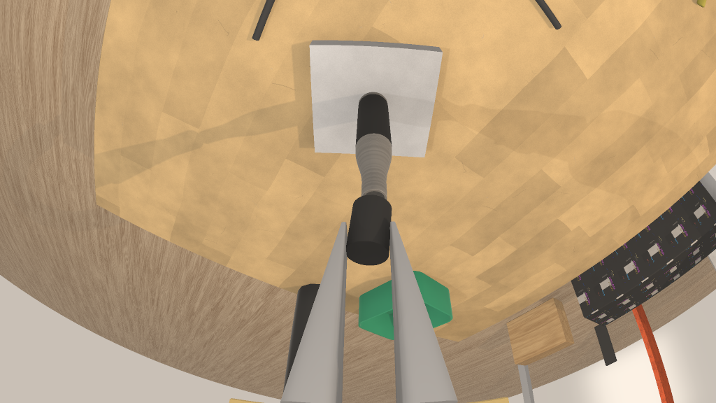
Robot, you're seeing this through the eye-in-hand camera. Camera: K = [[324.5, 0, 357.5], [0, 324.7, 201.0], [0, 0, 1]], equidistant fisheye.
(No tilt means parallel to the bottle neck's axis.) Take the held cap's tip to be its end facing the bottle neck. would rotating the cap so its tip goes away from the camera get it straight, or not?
yes
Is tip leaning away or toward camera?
toward
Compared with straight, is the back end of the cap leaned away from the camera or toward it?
Away from the camera
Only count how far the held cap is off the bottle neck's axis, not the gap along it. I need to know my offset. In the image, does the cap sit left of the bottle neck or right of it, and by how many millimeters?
Left of it, 1.1 mm
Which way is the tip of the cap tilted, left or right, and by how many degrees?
Right, 4.7 degrees
